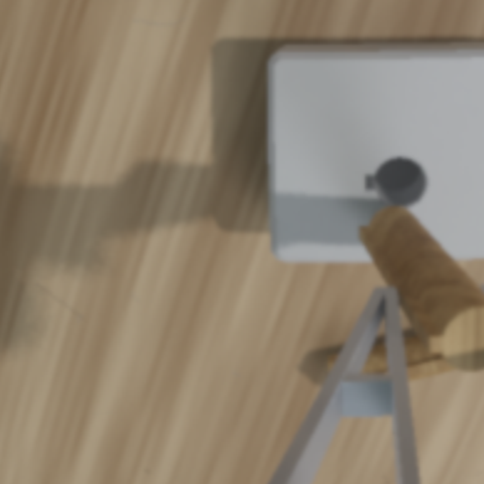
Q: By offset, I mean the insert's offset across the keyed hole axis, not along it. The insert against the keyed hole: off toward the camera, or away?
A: away

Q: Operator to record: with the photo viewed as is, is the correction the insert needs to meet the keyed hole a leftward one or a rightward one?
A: Rightward

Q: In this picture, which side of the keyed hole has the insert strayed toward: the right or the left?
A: It has strayed toward the left.

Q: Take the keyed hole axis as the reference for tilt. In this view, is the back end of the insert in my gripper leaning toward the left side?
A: No
